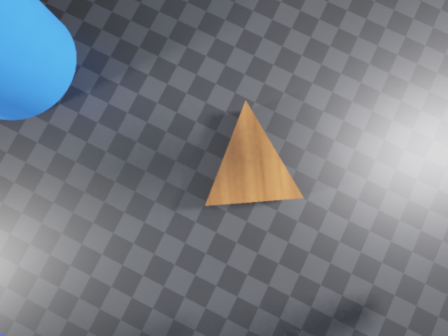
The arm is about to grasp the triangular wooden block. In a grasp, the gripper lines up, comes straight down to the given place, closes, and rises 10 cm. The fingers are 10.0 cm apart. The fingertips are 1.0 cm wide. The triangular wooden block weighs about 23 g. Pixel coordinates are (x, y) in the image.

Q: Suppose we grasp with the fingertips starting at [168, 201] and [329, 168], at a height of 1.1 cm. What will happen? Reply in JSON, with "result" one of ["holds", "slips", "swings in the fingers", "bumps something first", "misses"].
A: {"result": "holds"}
